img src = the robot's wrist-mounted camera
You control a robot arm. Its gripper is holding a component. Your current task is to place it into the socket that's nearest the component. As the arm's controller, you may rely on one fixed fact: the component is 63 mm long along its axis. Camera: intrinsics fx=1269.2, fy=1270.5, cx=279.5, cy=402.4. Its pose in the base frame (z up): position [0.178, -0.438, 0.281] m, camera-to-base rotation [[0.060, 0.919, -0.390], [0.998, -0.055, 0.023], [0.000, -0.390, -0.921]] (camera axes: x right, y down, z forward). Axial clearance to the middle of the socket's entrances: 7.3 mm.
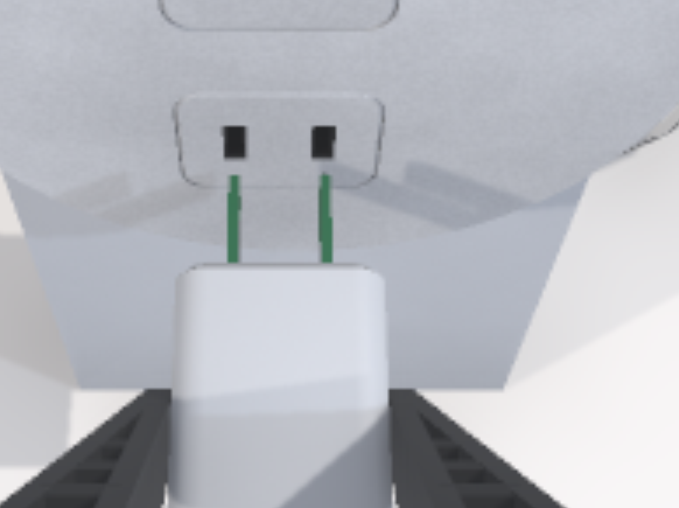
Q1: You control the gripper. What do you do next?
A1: It's lined up and straight, so push it straight in.
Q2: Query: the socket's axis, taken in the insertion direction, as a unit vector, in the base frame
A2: [-1.00, 0.06, 0.00]
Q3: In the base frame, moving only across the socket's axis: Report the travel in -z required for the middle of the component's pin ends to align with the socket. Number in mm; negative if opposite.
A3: 0.5
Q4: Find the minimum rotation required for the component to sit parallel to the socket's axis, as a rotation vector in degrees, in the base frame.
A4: [0, 0, 0]
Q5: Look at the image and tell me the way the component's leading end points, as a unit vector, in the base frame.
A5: [-1.00, 0.06, 0.00]
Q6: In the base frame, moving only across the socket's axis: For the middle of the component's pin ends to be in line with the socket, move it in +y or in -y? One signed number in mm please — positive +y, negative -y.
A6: -0.1
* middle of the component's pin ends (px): [279, 185]
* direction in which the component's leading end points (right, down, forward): [0.00, -0.92, 0.39]
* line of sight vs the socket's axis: 55.5 deg
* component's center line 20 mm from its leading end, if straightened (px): [279, 311]
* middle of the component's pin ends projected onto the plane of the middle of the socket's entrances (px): [279, 141]
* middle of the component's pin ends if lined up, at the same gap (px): [279, 187]
